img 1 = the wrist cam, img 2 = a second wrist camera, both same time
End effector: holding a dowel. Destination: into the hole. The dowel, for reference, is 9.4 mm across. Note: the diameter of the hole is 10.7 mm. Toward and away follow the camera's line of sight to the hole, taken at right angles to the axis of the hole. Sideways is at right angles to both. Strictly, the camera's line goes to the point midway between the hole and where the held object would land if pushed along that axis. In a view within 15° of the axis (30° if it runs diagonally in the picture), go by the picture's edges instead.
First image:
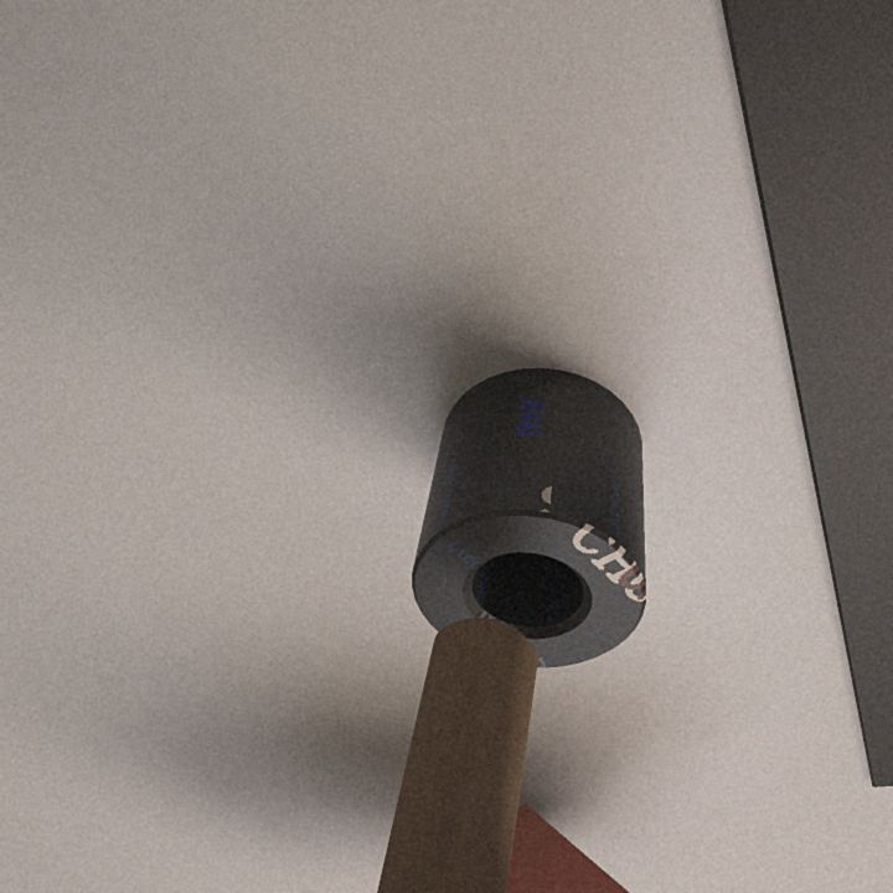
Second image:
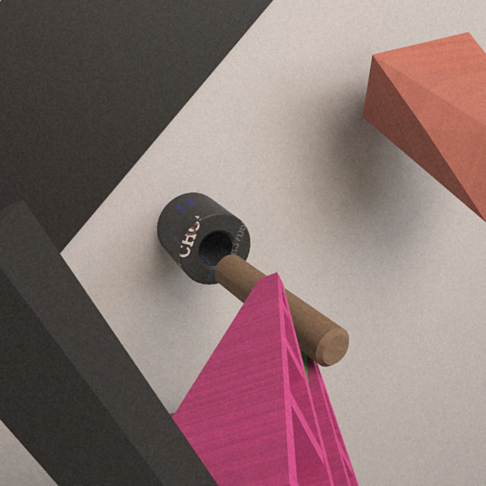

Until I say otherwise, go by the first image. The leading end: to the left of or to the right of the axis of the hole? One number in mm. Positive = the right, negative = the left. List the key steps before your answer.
Leading end at [487, 641], hole at [526, 597]
Gap along the axis ≈ 6.4 mm
Pushed straight in, it lands at [494, 587]
Its miss has a component of 33.2 px to the left
Scale that way ≈ 10.64 px/mm
Offset = 33.2 / 10.64 = 3.1 mm
Final answer: -3.1
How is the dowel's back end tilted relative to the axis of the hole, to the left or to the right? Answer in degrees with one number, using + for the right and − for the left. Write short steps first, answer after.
Leading end at [487, 641]
20 mm back along its center line: [446, 866]
If it were straight, that would be at [459, 857]
The difference has a component of 12.0 px to the left
At about 13.47 px/mm, that's 12.0 / 13.47 = 0.9 mm
Its back end leans asin(0.9 / 20) = 3° that way, so its leading end points to the right
Final answer: -3
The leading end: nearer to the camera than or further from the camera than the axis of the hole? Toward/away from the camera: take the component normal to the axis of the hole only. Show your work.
The first image: leading end at [487, 641], hole at [526, 597]
The second image: leading end at [227, 268], hole at [216, 250]
Let g be the gap along the axis, d the offset away from the first image's camera, and s the offset to the right in the first image
s ≈ -3.1 mm
In the first image it looks 4.2 mm out along the axis: 0.76 g + 0.65 d + 0.01 s = 4.2
In the second image it looks 1.8 mm across the axis (down is positive): -0.94 d - 0.33 s = 1.8
Solving: g = 6.3 mm, d = -0.8 mm
Final answer: nearer
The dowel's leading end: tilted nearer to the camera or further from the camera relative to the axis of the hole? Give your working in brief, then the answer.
If it were straight, the dowel would be seen about 52° from end-on
It's seen about 57° from end-on
Its back end leans 57 - 52 = 5° further from the camera, so its leading end points nearer to the camera
Final answer: nearer
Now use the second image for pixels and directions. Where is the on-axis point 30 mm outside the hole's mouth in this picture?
[266, 295]
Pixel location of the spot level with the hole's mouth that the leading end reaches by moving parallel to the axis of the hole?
[218, 260]
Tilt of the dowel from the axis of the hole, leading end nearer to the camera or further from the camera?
nearer
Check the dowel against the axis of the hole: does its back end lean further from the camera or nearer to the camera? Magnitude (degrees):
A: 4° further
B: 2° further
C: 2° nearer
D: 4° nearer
A
